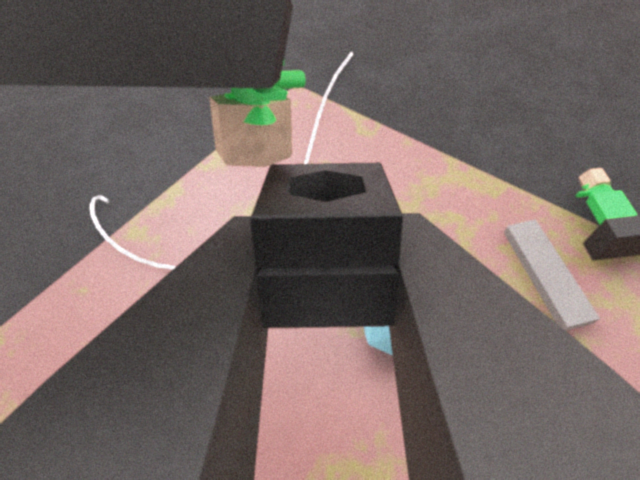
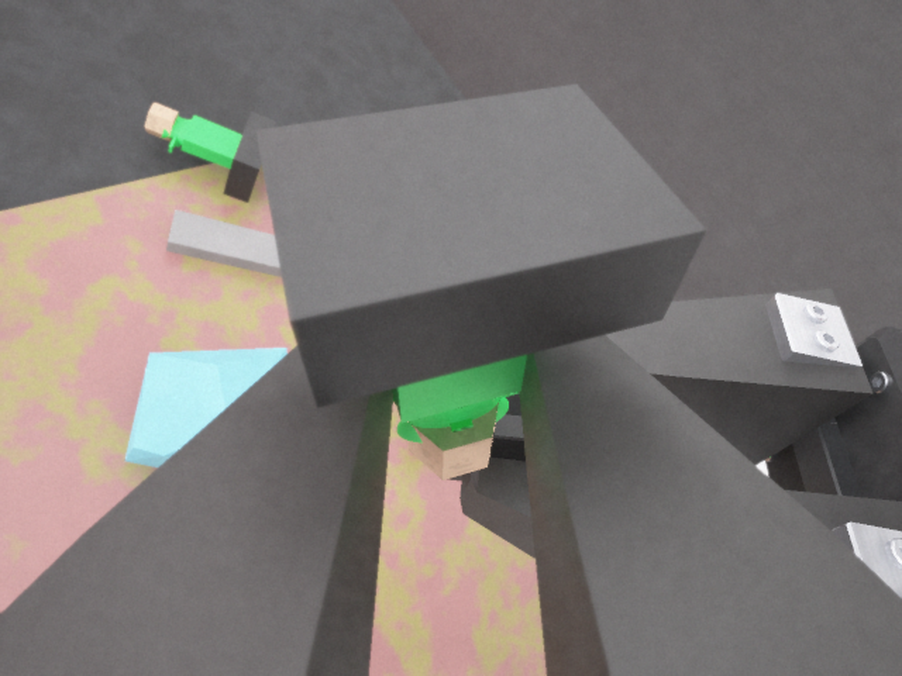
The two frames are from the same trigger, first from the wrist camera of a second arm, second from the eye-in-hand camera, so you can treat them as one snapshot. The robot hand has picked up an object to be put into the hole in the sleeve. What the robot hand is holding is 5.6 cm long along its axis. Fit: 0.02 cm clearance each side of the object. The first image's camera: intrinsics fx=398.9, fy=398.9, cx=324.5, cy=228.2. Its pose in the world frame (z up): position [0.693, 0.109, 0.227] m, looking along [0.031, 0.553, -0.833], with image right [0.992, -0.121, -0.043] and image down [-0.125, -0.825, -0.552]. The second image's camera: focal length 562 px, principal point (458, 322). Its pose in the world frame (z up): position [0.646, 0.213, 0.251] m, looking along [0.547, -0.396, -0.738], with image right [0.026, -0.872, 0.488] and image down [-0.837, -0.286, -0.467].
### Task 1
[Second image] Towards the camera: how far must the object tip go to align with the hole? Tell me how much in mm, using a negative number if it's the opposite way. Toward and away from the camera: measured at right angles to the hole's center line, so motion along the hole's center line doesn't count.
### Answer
-15

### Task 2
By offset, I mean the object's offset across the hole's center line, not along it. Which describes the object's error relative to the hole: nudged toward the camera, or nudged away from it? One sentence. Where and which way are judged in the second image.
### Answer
It's nudged toward the camera.

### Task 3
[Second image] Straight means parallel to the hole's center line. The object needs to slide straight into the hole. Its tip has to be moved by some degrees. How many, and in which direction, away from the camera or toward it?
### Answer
2 degrees, away from the camera.

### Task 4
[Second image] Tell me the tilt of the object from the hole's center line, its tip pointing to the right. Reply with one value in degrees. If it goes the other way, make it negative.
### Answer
-1
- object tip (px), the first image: (254, 155)
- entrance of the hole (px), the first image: (325, 184)
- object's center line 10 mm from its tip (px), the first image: (250, 105)
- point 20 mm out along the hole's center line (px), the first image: (323, 68)
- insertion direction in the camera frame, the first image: [0.02, 0.89, 0.46]
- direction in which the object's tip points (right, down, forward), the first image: [-0.01, 0.88, 0.47]
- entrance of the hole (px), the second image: (516, 383)
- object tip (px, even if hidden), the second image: (452, 440)
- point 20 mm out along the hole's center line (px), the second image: (527, 320)
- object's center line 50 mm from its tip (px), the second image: (462, 224)
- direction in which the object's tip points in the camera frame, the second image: [-0.03, 0.63, 0.77]
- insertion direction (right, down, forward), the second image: [-0.01, 0.61, 0.79]
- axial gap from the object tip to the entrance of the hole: 2 mm
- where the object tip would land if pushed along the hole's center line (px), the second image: (452, 446)
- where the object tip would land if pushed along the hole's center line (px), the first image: (255, 167)
